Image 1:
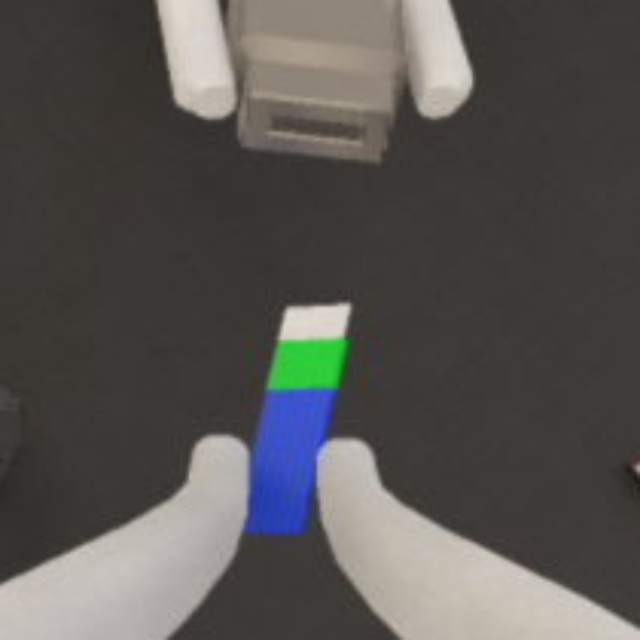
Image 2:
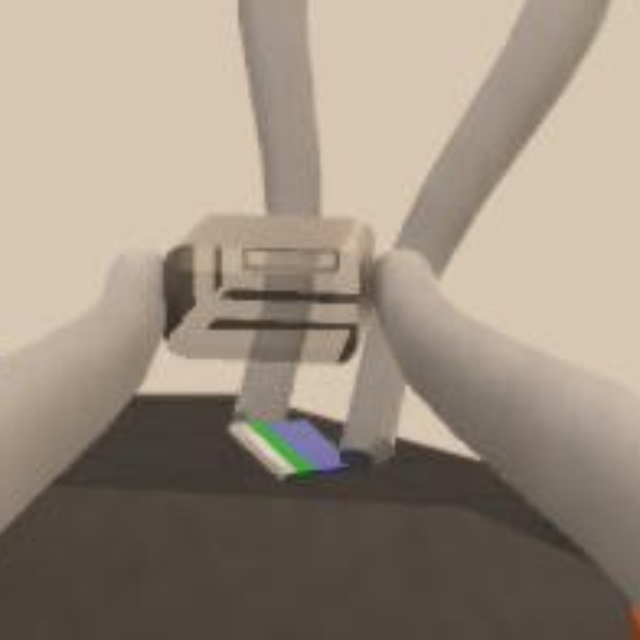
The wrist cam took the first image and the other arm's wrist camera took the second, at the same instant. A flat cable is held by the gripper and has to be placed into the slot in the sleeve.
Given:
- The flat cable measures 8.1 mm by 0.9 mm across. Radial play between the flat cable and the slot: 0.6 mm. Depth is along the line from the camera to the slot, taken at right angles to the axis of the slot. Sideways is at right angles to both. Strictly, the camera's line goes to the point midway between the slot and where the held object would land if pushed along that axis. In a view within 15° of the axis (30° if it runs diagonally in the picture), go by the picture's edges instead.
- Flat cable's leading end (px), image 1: (320, 308)
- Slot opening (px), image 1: (316, 130)
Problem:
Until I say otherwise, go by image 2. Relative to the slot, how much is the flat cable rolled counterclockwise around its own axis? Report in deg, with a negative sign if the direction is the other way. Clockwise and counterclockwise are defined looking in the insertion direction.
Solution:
+37
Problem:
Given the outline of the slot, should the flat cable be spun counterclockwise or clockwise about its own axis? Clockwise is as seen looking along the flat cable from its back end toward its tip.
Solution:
Clockwise
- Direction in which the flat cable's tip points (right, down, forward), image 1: [0.23, -0.91, 0.36]
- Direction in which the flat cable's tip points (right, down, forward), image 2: [-0.33, -0.05, -0.94]
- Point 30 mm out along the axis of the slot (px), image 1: (321, 365)
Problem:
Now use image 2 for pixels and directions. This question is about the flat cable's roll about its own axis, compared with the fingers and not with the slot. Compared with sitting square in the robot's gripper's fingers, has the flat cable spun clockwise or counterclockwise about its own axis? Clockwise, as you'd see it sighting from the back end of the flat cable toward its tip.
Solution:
Counterclockwise
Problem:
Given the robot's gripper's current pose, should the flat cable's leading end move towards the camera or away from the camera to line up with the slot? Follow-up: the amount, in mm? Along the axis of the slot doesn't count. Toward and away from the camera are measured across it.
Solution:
22 mm towards
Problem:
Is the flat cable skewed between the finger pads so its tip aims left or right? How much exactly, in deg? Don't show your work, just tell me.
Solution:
12 degrees left
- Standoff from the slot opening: 4 mm
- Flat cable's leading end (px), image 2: (256, 451)
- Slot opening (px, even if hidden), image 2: (293, 254)
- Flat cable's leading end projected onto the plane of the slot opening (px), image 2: (251, 462)
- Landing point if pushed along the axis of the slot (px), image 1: (319, 282)
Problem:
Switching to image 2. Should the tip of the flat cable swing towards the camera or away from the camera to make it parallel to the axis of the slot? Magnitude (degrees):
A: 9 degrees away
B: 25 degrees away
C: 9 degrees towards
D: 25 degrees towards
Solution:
A
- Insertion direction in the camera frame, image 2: [-0.16, 0.22, -0.96]
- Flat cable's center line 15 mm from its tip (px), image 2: (299, 447)
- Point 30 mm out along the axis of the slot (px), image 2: (328, 200)
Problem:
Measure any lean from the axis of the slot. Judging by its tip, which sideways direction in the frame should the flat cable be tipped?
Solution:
Right
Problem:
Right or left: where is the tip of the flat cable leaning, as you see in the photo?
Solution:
left
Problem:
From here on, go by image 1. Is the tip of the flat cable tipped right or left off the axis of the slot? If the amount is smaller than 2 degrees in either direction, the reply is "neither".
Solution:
Right
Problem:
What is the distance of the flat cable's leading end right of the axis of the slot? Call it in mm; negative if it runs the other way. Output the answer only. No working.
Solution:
0
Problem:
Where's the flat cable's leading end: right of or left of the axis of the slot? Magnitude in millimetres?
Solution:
0 mm
